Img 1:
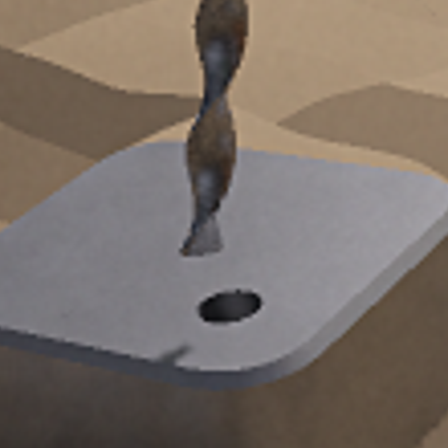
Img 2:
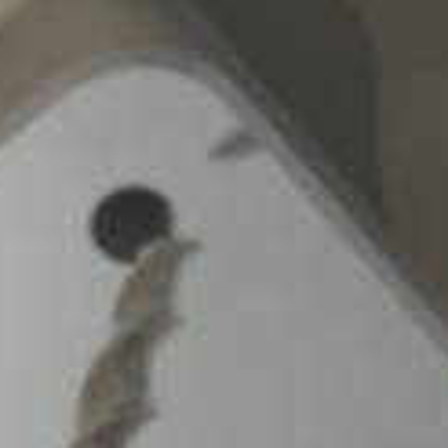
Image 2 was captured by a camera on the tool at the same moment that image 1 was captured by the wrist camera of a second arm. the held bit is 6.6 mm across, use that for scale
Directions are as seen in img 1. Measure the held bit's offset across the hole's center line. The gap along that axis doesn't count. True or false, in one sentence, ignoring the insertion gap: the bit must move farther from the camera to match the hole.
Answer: True, it must move farther from the camera.
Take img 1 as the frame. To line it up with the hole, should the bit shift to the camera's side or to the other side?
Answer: the other side
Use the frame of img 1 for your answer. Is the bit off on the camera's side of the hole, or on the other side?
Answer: the camera's side
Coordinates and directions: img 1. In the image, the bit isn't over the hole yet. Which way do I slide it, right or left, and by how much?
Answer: Right, 2.1 mm
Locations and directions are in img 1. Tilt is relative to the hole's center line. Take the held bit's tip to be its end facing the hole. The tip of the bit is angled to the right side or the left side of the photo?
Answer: It is angled to the left side.
